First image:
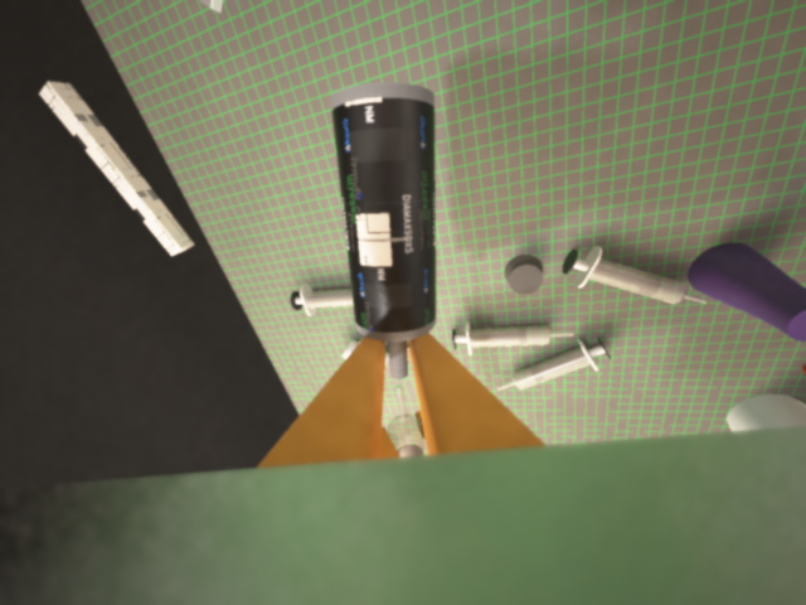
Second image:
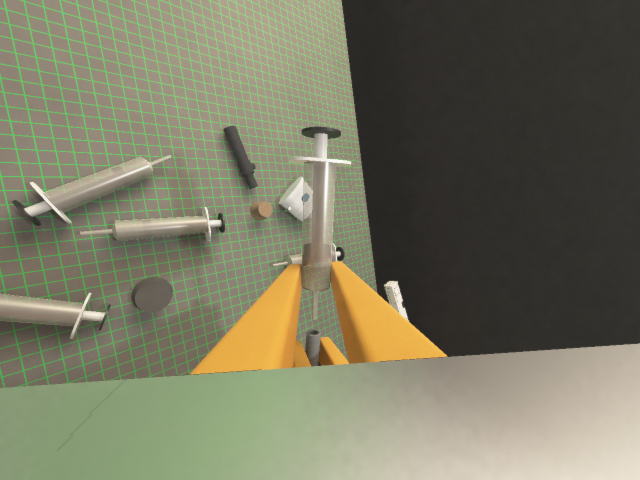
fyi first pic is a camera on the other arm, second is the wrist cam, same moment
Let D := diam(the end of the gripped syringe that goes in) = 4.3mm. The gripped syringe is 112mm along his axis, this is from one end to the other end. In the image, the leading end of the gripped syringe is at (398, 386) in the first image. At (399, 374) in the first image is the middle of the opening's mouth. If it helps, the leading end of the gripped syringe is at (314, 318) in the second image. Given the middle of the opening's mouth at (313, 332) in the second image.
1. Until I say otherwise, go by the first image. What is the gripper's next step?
Tilt the gripped syringe's rear end 4° left and 5° away from the camera, pivoting on its tip. Move the gripped syringe 1.7 mm towards the camera. Then guide it straight in.

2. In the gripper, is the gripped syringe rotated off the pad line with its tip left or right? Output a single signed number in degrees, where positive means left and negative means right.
-5
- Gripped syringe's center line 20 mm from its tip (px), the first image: (403, 420)
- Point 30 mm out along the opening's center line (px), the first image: (402, 422)
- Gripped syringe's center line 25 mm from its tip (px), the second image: (315, 281)
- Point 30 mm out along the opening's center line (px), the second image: (317, 286)
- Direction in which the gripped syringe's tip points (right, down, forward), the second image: [-0.04, 0.98, 0.21]
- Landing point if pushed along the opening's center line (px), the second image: (313, 330)
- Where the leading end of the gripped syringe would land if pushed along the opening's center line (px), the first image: (398, 372)
